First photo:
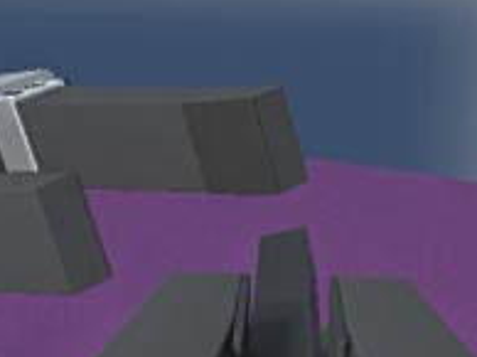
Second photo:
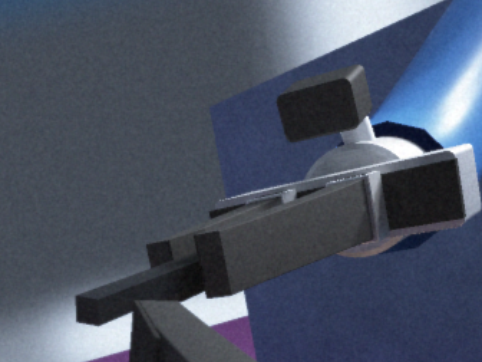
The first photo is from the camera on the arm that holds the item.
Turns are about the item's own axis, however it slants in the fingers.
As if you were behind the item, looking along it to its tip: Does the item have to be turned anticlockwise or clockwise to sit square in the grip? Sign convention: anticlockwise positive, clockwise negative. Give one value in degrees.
-15
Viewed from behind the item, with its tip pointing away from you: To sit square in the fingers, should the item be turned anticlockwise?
No
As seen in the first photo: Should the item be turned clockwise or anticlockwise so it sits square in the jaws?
Clockwise
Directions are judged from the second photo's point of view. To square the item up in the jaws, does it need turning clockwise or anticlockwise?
Anticlockwise
